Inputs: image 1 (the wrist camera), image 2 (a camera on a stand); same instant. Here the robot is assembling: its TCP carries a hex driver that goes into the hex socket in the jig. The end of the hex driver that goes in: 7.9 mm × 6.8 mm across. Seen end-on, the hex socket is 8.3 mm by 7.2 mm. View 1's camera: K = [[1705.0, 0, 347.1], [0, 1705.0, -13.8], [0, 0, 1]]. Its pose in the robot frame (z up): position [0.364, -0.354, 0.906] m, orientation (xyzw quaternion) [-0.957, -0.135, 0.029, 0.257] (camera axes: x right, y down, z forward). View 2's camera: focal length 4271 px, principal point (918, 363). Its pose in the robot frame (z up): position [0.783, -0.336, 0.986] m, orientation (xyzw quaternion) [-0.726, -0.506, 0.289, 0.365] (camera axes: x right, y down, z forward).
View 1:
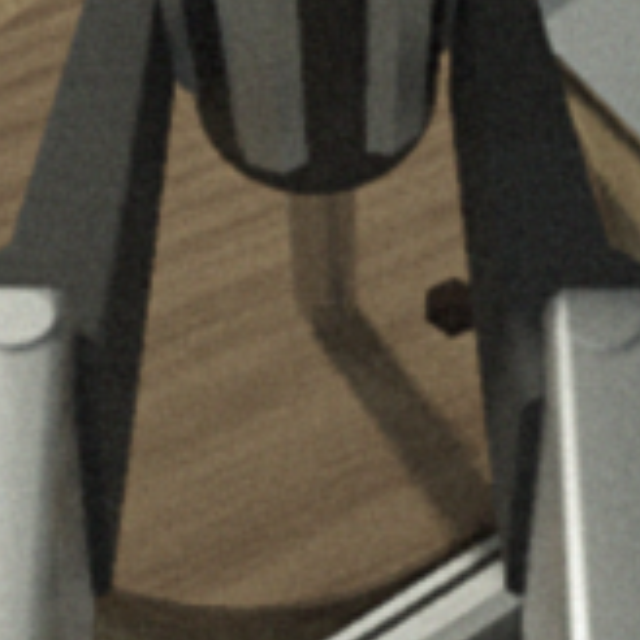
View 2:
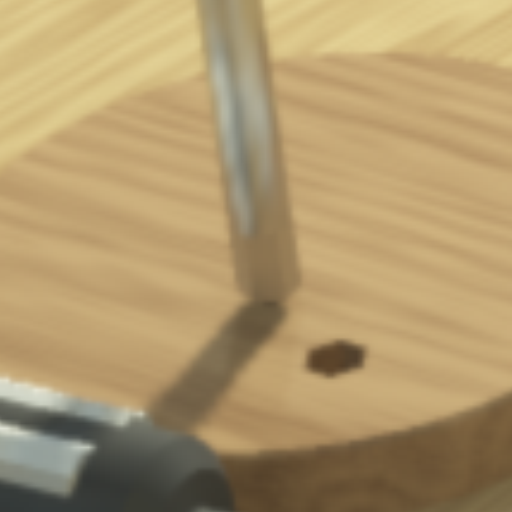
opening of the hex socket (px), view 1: (454, 307)
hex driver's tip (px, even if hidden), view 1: (326, 304)
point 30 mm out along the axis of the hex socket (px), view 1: (472, 215)
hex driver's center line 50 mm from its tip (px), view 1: (317, 119)
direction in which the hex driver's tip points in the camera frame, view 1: [0.01, 0.52, 0.85]
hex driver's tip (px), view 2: (269, 290)
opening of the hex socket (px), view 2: (335, 358)
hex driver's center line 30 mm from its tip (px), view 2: (239, 73)
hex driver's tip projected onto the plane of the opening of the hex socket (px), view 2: (271, 301)
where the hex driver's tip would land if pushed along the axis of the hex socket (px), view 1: (326, 308)
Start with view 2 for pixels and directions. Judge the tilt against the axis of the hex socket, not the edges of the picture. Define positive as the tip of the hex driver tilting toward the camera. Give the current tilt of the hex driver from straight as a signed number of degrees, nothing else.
2
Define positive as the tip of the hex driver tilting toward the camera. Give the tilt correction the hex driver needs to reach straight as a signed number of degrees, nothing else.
-2
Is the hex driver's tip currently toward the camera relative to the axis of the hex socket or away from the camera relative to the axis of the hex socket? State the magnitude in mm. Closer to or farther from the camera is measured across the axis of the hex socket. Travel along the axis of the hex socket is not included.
away, 15 mm
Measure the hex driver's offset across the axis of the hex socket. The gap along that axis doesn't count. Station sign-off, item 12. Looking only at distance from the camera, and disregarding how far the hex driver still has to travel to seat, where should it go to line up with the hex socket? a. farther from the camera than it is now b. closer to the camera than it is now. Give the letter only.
b
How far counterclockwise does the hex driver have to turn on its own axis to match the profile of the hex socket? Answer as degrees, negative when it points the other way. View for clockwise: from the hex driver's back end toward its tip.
21
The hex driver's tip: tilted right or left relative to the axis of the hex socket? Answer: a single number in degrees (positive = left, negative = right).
1
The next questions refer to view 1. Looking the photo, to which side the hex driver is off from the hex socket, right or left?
Left
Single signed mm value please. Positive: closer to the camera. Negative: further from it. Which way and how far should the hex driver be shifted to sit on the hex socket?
-2
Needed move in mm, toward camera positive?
-2 mm
